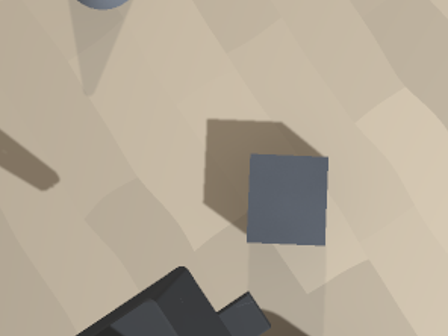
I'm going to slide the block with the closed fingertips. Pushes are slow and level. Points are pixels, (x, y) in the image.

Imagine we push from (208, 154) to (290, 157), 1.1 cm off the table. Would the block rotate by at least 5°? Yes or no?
Yes
